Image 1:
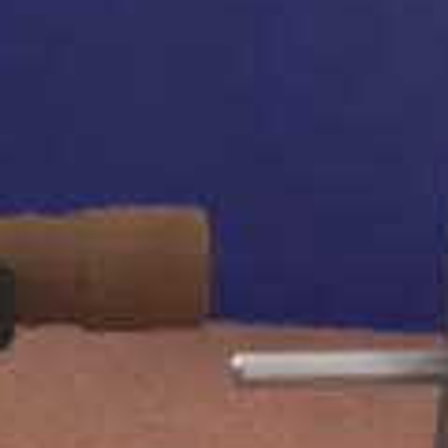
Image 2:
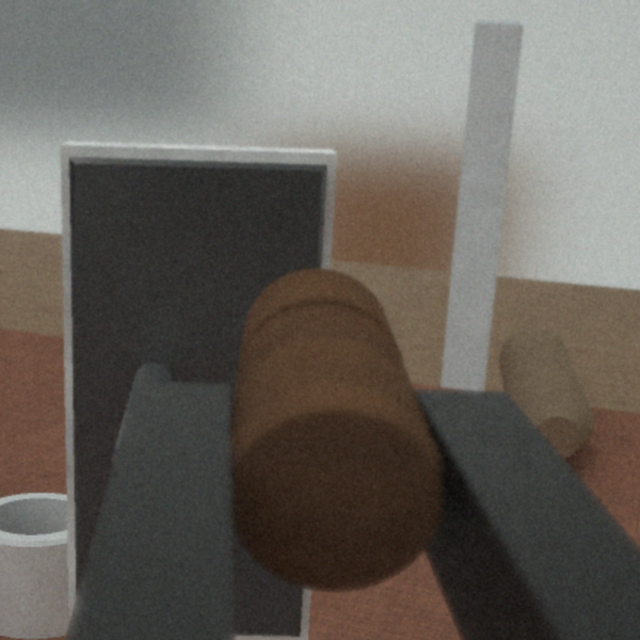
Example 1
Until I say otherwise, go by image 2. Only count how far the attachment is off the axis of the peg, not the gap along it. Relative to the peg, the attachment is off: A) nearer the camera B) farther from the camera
A
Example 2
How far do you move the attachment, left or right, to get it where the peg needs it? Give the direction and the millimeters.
22.7 mm left
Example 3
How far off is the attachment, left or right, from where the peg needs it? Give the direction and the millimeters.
22.7 mm right
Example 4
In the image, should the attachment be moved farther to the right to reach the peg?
No
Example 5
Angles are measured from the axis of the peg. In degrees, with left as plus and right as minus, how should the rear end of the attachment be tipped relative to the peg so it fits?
-3°
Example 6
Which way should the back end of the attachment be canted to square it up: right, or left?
It should be canted right.
